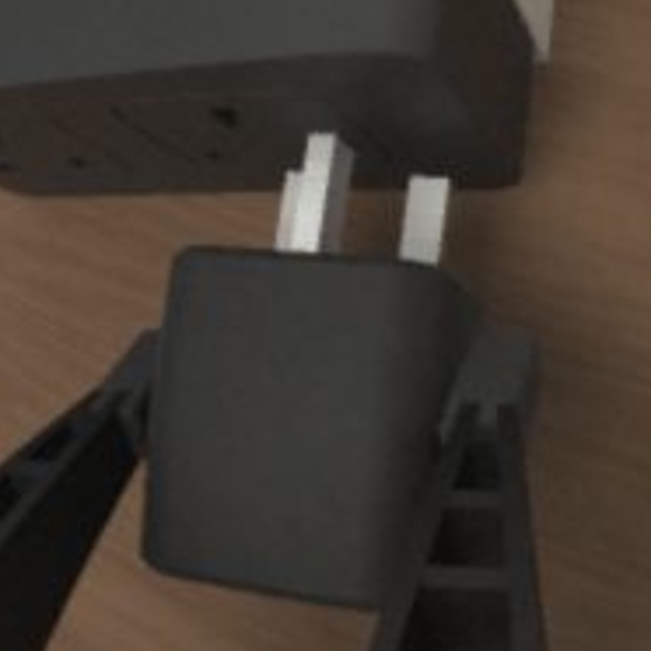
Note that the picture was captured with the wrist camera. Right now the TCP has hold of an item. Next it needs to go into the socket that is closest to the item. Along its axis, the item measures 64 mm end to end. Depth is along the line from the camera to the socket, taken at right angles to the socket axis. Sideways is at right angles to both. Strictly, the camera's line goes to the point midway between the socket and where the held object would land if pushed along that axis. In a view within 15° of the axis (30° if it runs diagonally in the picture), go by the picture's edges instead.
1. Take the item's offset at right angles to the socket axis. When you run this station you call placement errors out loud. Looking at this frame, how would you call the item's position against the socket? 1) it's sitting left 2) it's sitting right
2

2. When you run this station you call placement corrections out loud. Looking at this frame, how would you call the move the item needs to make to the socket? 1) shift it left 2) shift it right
1

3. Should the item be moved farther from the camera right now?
Yes

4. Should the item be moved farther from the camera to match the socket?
Yes

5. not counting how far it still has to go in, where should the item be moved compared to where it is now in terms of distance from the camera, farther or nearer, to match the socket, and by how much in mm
farther, 9 mm

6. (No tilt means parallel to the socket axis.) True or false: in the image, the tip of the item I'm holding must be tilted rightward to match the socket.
False
